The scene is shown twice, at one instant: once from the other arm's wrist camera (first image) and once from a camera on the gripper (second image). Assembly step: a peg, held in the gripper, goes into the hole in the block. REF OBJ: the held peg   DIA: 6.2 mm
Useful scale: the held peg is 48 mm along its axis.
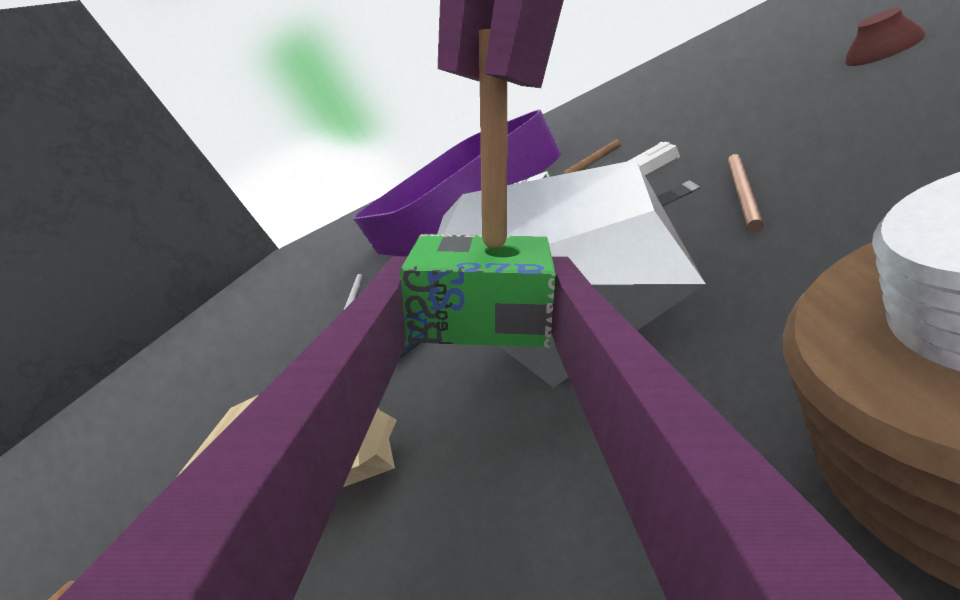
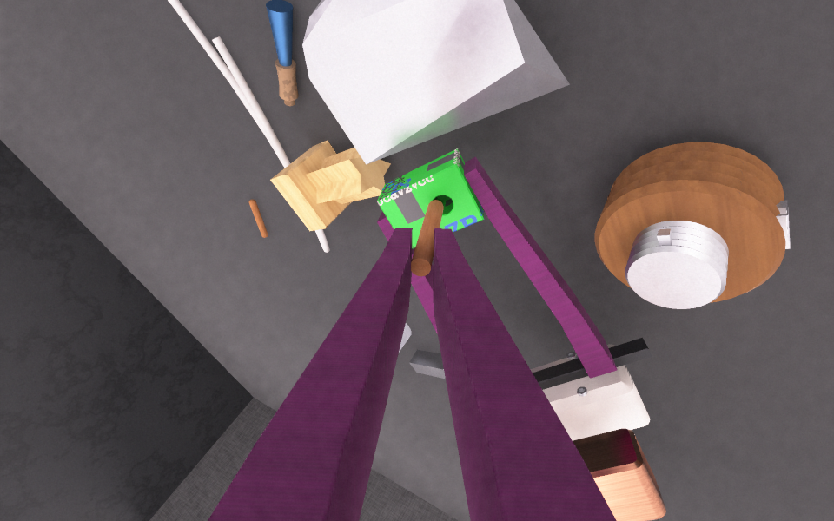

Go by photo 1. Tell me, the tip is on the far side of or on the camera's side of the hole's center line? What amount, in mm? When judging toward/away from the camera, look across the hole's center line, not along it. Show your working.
Photo 1: tip at (494, 248), hole at (502, 250)
Photo 2: tip at (436, 204), hole at (442, 205)
Let g be the gap along the axis, d the offset away from photo 1's camera, and s the offset to the right in photo 1
s ≈ -2.0 mm
In photo 1 it looks 0.6 mm out along the axis: 0.94 g + 0.34 d = 0.6
In photo 2 it looks 0.1 mm out along the axis: 0.41 g - 0.75 d - 0.51 s = 0.1
Solving: g = 0.2 mm, d = 1.3 mm
So: 1.3 mm to the far side
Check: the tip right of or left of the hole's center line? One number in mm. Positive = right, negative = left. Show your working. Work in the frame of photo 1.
Tip at (494, 248), hole at (502, 250)
Gap along the axis ≈ 0.2 mm
Pushed straight in, it lands at (494, 248)
Its miss has a component of 8.0 px left
Scale that way ≈ 3.98 px/mm
Offset = 8.0 / 3.98 = 2.0 mm
So: -2.0
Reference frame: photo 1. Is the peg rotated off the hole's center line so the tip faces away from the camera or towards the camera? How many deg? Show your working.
If it were straight, the peg would be seen about 70° from end-on
It's seen about 73° from end-on
Its back end leans 73 - 70 = 3° away from the camera, so its tip points towards the camera
So: 3° towards
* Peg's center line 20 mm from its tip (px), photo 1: (494, 166)
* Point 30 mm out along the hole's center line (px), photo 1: (505, 122)
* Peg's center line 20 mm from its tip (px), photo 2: (430, 226)
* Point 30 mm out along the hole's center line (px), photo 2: (438, 242)
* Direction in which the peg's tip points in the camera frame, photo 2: [0.14, -0.50, 0.85]
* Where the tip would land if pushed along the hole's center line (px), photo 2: (436, 204)
